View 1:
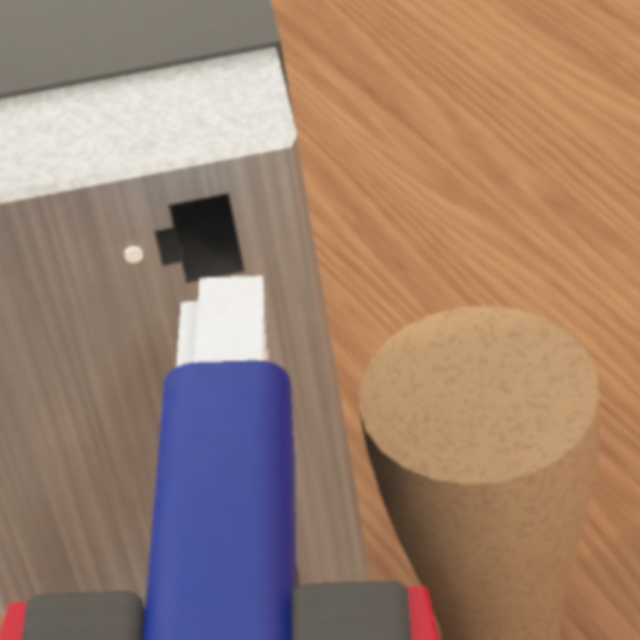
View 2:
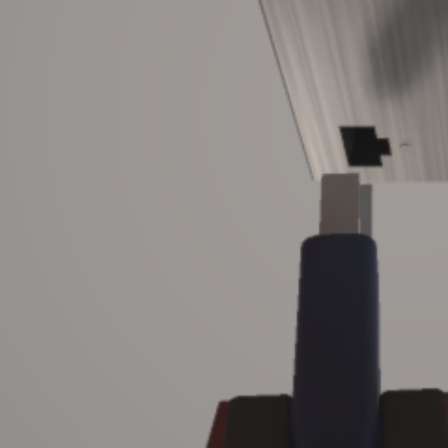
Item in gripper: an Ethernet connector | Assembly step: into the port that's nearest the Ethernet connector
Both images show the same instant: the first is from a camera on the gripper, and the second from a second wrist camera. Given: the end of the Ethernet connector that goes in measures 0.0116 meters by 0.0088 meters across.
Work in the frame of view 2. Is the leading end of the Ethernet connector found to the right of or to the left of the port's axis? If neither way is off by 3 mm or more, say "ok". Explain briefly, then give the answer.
Leading end at (342, 192), port at (361, 147)
Gap along the axis ≈ 12.0 mm
Pushed straight in, it lands at (352, 142)
Its miss has a component of 10.0 px left
Scale that way ≈ 5.25 px/mm
Offset = 10.0 / 5.25 = 1.9 mm
Answer: ok
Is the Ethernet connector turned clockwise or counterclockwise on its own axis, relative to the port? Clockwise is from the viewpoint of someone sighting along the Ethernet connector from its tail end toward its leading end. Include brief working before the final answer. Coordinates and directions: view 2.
Across its leading end, its midline runs from (318, 193) to (366, 192)
Matched to the port, that would run from (318, 195) to (366, 190)
So it's rolled about 5° clockwise
Answer: Clockwise
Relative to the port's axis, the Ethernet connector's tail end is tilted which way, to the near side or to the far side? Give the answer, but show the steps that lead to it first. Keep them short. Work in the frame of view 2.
If it were straight, the Ethernet connector would be seen about 54° from end-on
It's seen about 52° from end-on
Its tail end leans 54 - 52 = 2° to the near side, so its leading end points to the far side
Answer: Near side
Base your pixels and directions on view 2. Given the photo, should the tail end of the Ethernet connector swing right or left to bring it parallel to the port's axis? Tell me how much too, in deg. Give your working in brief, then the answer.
Leading end at (342, 192)
30 mm back along its center line: (339, 342)
If it were straight, that would be at (314, 342)
The difference has a component of 24.5 px right
At about 6.31 px/mm, that's 24.5 / 6.31 = 3.9 mm
Its tail end leans asin(3.9 / 30) = 7° that way, so its leading end points left
Answer: Left, 7°
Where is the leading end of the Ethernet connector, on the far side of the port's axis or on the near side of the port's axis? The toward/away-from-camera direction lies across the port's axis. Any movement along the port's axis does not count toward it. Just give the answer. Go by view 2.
Near side
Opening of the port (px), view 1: (207, 238)
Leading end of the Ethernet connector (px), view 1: (234, 315)
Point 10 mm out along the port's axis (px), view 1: (216, 297)
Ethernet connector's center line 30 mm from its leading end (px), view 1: (226, 542)
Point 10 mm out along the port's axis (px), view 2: (354, 188)
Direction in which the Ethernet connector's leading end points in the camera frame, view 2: [-0.04, -0.73, 0.69]
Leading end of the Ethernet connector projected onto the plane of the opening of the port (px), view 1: (223, 244)
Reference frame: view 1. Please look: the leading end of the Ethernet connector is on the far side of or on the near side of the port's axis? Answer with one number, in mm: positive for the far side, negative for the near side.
+1.2
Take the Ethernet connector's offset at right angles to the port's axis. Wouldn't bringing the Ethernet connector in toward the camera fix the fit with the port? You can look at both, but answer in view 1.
Yes
